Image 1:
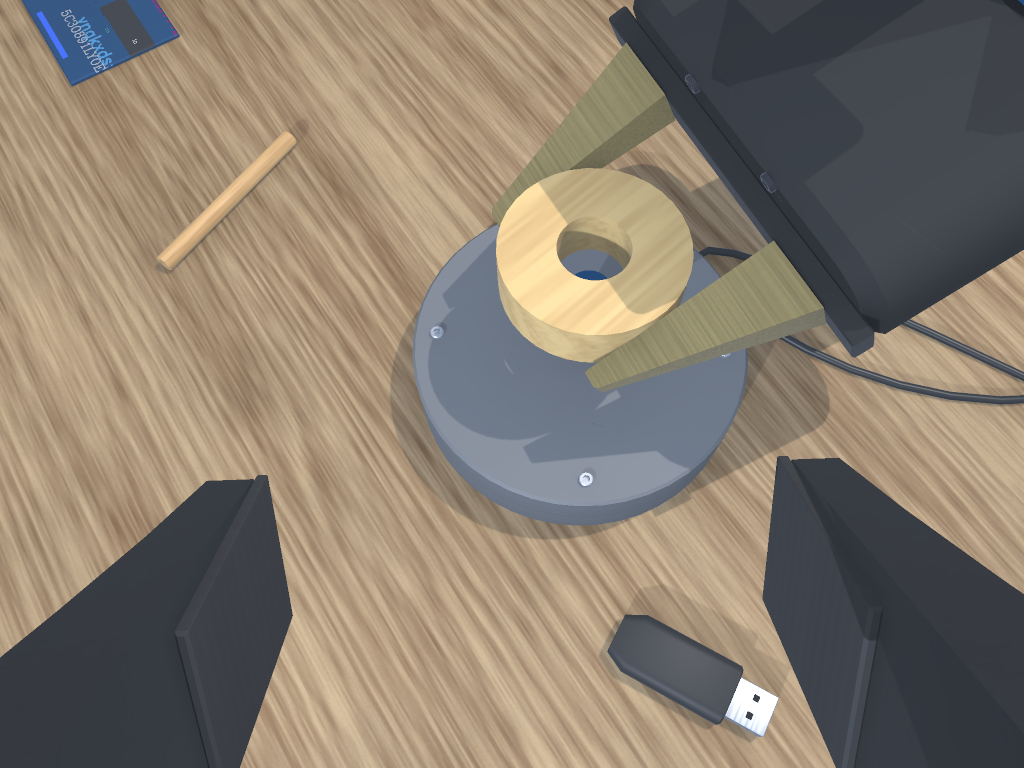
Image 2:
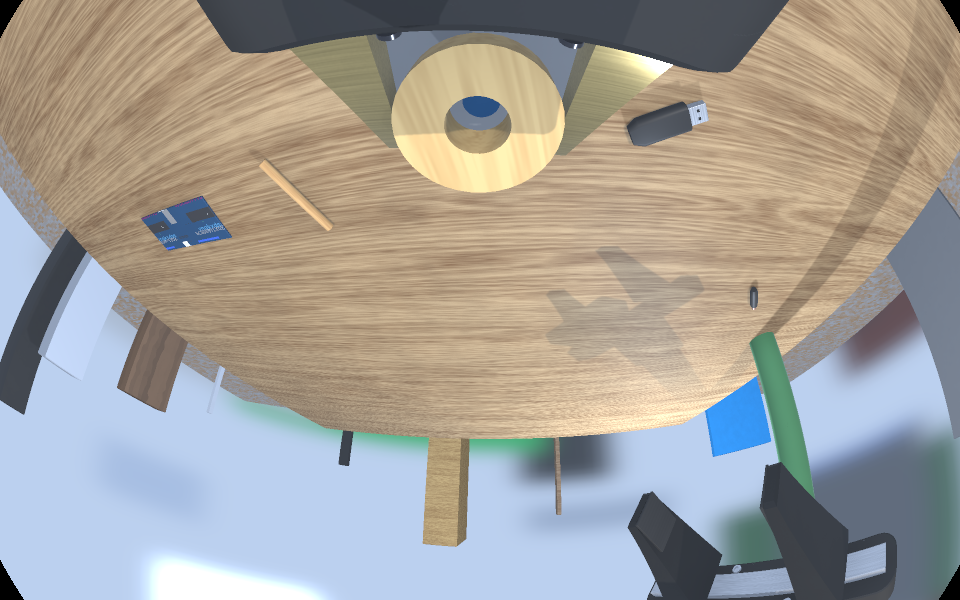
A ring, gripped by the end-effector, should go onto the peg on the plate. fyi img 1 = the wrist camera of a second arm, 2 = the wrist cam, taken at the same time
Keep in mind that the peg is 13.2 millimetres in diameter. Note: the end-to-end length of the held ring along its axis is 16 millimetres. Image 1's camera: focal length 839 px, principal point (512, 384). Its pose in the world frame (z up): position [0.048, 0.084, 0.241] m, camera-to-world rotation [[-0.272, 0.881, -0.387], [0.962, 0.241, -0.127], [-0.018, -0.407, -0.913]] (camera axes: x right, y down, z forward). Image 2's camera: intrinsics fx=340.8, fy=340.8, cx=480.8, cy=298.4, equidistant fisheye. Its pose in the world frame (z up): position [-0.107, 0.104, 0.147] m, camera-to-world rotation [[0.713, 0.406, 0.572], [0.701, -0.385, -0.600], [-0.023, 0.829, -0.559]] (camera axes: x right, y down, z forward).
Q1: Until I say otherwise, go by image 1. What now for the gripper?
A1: It's lined up and straight, so guide it straight on.
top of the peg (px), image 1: (589, 290)
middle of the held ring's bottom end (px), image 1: (590, 279)
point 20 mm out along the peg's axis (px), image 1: (594, 251)
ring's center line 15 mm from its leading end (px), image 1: (594, 250)
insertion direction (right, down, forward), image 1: [0.02, 0.41, 0.91]
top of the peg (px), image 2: (481, 101)
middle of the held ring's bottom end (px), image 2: (479, 105)
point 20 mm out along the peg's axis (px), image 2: (479, 125)
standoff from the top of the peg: 4.5 mm
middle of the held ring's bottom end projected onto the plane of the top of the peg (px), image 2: (479, 100)
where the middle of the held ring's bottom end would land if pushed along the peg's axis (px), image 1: (589, 287)
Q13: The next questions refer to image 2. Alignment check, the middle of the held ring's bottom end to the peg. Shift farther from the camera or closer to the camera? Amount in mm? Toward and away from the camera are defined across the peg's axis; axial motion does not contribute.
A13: farther, 0.3 mm
